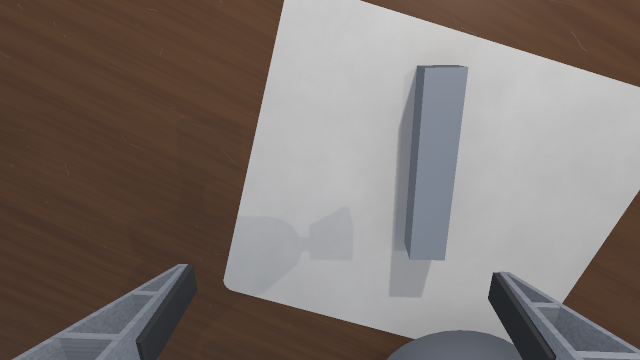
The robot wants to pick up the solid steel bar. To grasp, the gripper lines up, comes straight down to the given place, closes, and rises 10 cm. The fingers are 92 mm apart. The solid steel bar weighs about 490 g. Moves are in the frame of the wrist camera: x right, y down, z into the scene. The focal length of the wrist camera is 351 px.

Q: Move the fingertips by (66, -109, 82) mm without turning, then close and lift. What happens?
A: The fingers miss it, and close on air.

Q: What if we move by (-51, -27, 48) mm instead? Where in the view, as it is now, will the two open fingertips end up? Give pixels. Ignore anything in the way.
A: (122, 189) and (322, 192)
